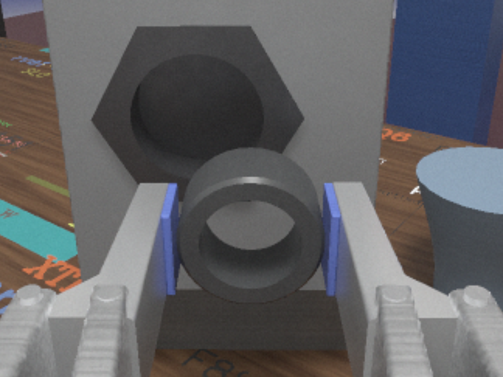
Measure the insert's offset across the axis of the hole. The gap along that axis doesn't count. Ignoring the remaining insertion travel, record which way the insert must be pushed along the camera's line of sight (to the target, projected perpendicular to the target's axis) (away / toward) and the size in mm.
Toward, 20.3 mm

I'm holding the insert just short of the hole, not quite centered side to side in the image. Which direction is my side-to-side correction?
Leftward.

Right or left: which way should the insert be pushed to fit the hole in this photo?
It should be pushed to the left.
